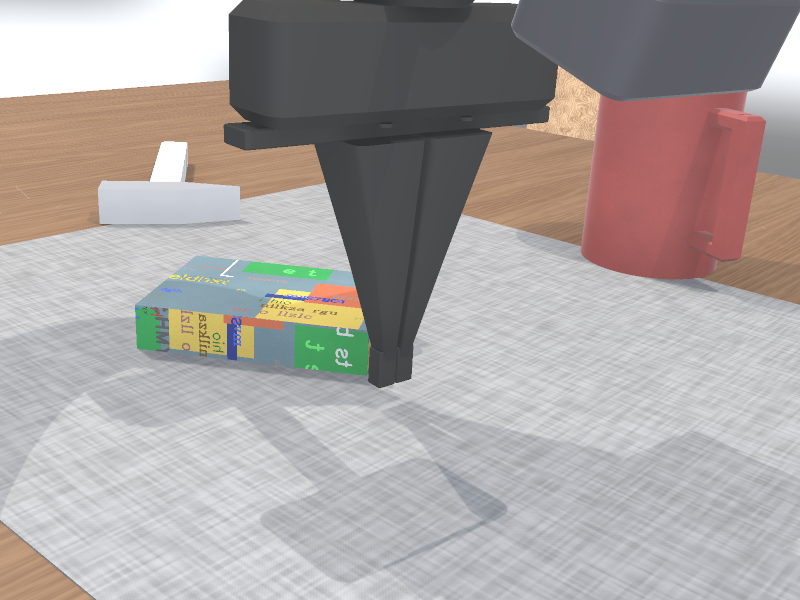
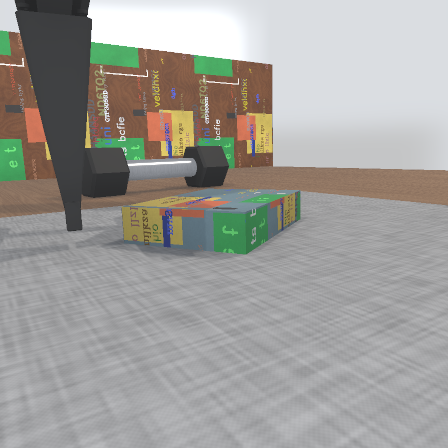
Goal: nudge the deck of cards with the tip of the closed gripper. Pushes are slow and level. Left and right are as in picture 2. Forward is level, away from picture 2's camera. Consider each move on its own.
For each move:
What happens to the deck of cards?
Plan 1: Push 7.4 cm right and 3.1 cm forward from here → It slides, and turns counterclockwise by about 25° (seen from above).
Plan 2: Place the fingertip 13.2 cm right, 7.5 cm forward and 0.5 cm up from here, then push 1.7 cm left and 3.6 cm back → It slides, and turns clockwise by about 15° (seen from above).
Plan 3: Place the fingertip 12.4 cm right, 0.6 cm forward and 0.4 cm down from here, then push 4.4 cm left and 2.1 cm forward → It slides along with almost no turn.
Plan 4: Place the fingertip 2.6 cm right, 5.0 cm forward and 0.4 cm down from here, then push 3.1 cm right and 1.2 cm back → It slides along with almost no turn.
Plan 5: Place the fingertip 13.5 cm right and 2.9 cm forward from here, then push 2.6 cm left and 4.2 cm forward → It slides, and turns counterclockwise by about 25° (seen from above).
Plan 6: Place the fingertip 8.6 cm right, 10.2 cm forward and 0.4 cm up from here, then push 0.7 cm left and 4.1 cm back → It slides along with almost no turn.
